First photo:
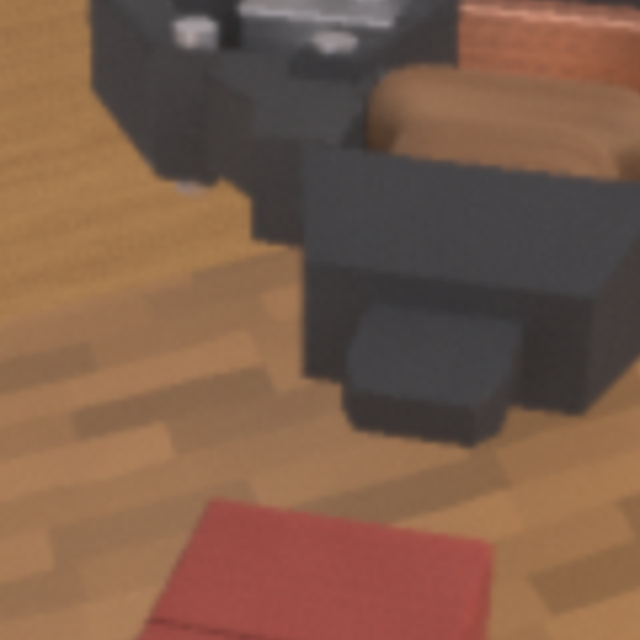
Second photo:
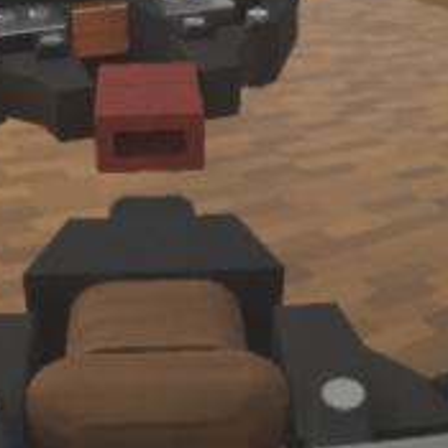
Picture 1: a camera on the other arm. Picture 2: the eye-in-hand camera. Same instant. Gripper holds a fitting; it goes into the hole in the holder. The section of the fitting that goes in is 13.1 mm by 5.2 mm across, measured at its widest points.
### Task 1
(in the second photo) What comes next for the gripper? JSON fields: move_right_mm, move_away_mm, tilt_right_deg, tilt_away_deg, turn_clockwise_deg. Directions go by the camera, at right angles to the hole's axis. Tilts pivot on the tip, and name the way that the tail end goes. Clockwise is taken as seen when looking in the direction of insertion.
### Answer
{"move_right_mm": 0.0, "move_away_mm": 0.0, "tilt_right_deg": 0, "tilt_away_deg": 0, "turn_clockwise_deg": 0}
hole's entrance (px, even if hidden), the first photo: (347, 589)
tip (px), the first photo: (413, 419)
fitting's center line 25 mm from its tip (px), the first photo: (471, 267)
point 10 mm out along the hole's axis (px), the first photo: (379, 506)
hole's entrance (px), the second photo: (149, 143)
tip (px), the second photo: (151, 205)
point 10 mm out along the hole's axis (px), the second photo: (150, 170)
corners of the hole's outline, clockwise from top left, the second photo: (112, 131), (186, 129), (186, 155), (113, 157)
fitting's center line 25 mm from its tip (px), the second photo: (154, 300)
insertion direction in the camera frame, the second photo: [-0.03, -0.35, 0.93]
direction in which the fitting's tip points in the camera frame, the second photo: [-0.03, -0.35, 0.94]
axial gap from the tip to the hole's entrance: 21.7 mm
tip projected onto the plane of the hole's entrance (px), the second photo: (149, 143)
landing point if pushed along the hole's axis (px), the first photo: (347, 588)

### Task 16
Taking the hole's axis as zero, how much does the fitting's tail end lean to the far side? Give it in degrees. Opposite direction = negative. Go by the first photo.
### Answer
0
